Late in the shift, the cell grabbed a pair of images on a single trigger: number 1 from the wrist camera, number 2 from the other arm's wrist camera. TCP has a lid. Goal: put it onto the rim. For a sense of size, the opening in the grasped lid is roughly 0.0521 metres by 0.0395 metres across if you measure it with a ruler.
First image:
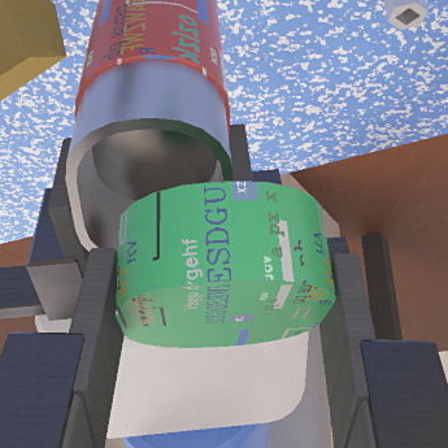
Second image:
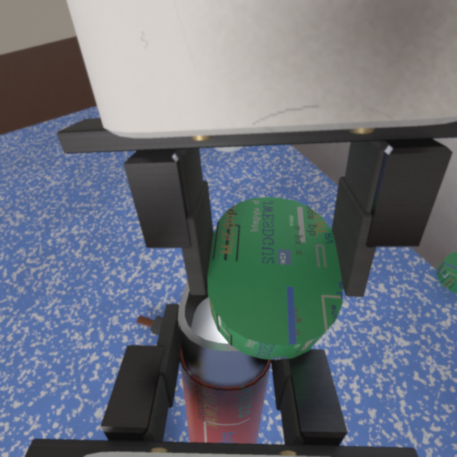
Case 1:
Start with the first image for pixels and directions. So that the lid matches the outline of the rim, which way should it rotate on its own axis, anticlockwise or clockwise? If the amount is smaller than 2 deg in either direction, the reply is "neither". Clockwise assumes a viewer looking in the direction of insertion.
neither
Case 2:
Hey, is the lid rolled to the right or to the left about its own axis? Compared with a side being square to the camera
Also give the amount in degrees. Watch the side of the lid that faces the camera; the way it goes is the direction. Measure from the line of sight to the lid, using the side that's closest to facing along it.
3 deg right
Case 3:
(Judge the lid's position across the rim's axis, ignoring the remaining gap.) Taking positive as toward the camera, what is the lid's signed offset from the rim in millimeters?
-0.7 mm
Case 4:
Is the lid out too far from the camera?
Yes
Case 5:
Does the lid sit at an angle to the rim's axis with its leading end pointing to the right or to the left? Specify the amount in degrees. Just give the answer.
0 deg
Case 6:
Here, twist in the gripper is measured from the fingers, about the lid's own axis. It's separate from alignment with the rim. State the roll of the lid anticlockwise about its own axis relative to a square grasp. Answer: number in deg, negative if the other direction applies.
-2
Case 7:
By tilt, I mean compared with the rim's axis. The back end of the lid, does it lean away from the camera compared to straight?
Yes
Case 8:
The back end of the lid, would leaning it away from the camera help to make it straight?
No
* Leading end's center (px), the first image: [220, 234]
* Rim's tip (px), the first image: [152, 202]
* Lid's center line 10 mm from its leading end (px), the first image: [222, 278]
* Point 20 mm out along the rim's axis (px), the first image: [149, 272]
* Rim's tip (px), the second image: [228, 295]
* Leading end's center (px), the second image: [268, 282]
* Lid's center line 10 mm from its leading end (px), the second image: [271, 270]
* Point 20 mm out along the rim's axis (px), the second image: [229, 258]
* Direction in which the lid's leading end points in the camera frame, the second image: [0.01, 0.59, 0.81]
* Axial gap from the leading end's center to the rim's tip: 9.9 mm
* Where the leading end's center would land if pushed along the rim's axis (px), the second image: [266, 300]
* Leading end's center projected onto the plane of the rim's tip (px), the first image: [217, 202]
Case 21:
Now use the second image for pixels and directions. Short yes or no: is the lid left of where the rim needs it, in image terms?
No
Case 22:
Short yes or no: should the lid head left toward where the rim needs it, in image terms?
Yes
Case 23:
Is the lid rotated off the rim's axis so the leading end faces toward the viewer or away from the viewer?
Away
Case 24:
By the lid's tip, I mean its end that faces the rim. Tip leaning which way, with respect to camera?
Away from the camera.
